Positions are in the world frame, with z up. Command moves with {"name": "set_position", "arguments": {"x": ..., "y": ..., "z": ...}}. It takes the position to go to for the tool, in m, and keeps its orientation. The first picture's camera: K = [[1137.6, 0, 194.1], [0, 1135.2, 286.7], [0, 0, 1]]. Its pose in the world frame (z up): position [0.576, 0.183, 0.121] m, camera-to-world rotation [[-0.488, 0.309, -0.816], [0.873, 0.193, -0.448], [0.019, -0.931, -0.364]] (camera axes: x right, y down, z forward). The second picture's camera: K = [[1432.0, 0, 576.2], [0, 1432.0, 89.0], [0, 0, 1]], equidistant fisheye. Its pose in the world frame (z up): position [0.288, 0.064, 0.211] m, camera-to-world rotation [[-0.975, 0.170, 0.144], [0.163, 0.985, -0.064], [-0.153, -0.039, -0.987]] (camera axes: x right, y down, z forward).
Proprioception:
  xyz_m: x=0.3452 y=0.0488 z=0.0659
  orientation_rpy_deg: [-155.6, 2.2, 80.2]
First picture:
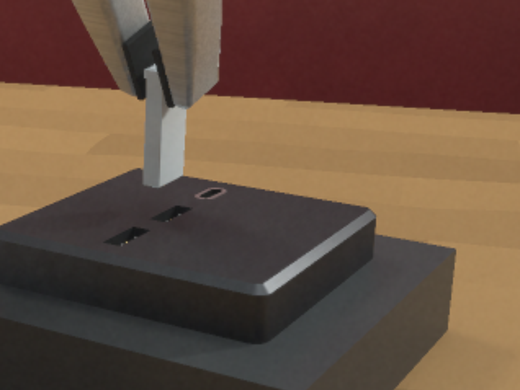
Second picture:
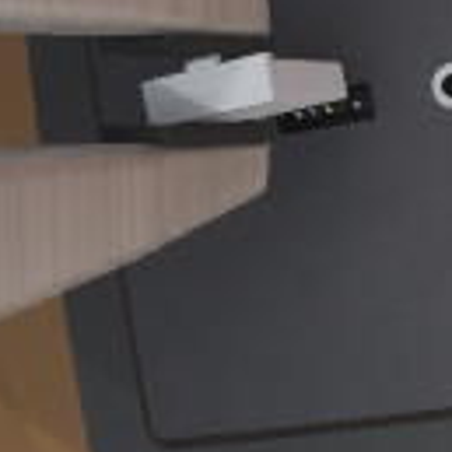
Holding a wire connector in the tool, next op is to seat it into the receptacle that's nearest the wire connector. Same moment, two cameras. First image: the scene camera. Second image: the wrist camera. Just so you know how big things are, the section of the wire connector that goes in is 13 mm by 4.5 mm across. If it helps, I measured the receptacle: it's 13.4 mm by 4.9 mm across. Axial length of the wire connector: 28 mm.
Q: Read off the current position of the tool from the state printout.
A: x=0.3452 y=0.0488 z=0.0659
